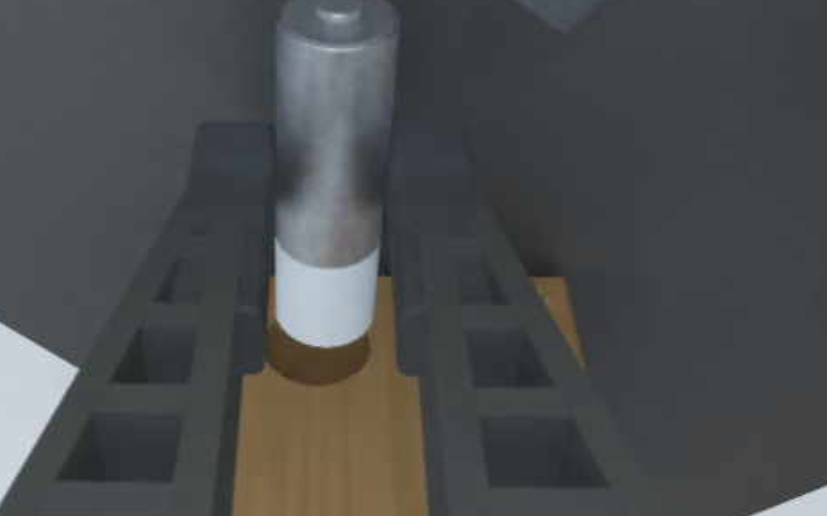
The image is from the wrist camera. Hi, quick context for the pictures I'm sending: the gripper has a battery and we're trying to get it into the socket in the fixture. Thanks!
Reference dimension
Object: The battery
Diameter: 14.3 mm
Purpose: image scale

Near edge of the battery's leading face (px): [324, 348]
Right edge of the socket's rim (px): [369, 340]
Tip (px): [324, 311]

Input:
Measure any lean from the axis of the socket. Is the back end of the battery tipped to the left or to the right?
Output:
right

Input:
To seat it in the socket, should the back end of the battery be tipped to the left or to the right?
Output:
left
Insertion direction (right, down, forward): [0.02, 0.74, 0.67]
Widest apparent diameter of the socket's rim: 105 px
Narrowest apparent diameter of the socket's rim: 80 px
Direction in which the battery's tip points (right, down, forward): [-0.01, 0.75, 0.66]
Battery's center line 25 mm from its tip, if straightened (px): [324, 182]
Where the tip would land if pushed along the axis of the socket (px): [324, 355]
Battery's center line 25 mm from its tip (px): [330, 180]
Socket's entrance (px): [316, 340]

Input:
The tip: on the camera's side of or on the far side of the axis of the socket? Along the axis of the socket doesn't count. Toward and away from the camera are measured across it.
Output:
Camera's side

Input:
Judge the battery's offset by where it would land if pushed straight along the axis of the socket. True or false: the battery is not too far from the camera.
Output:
True
